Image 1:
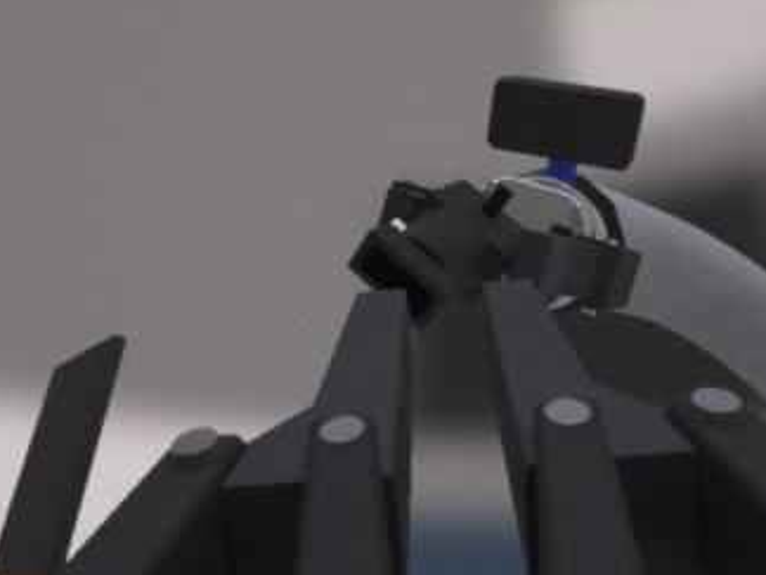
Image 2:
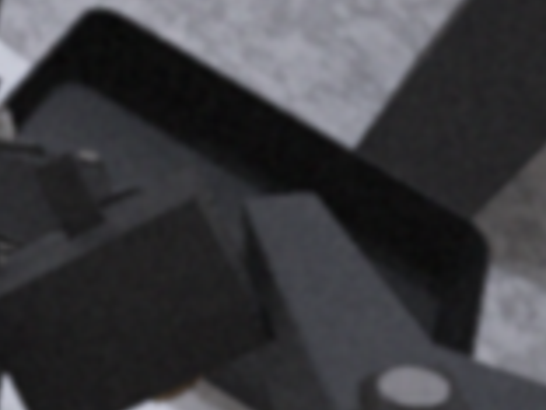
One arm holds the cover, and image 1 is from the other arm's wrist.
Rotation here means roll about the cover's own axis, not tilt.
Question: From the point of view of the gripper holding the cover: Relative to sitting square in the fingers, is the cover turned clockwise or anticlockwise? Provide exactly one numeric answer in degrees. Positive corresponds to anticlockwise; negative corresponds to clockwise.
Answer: 23
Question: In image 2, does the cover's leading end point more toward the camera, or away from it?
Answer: away
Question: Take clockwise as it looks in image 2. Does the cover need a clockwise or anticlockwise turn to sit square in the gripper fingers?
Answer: clockwise
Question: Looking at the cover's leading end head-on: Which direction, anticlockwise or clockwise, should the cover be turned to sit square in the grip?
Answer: anticlockwise
